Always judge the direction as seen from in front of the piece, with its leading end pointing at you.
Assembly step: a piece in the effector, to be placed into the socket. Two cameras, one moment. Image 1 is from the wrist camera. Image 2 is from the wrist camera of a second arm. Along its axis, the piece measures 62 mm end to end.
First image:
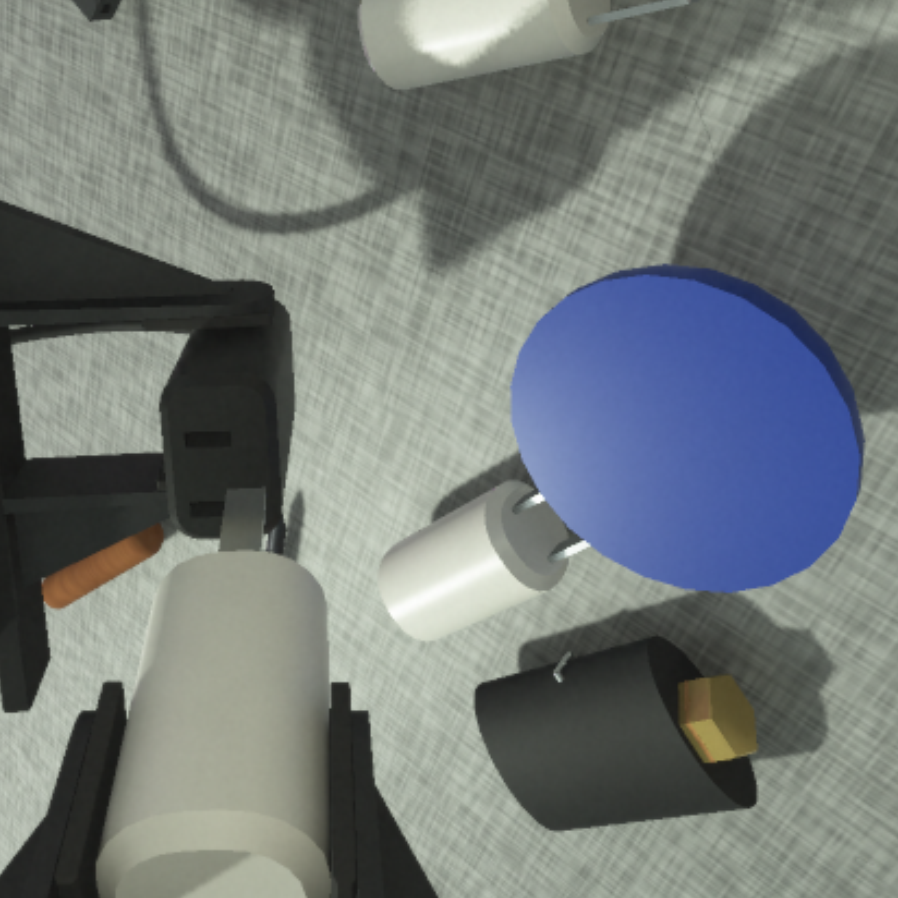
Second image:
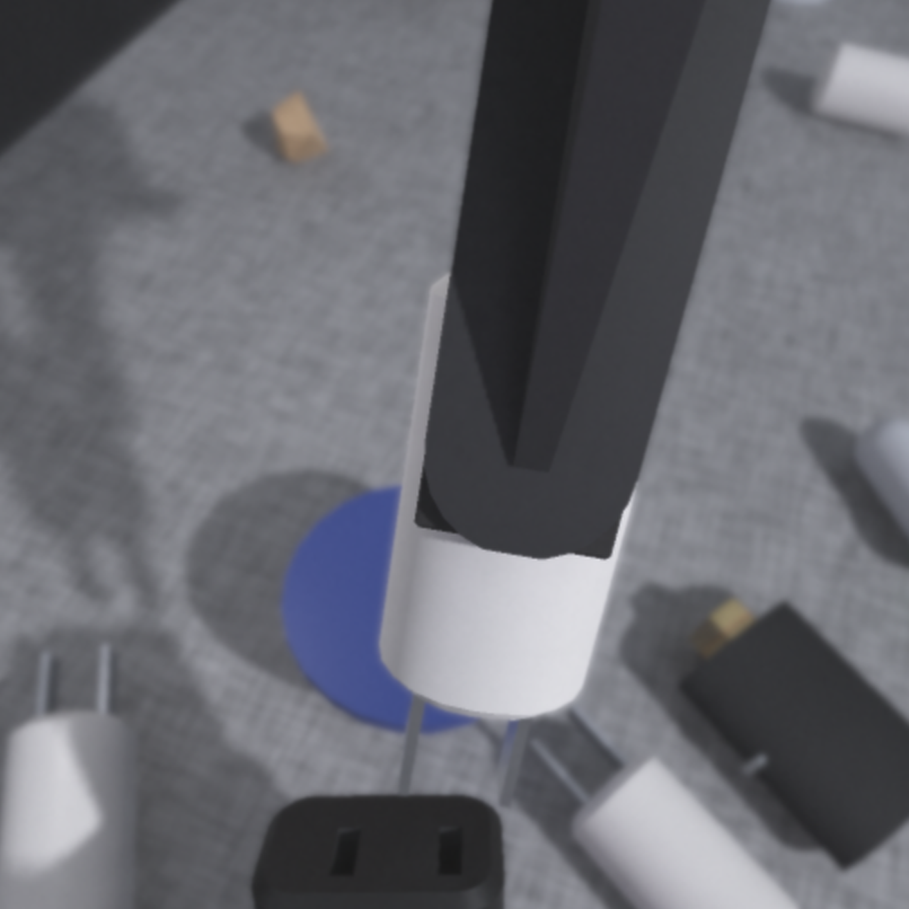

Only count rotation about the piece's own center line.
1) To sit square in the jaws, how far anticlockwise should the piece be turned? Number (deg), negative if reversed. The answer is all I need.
4
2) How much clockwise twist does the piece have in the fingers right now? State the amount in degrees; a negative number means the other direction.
4
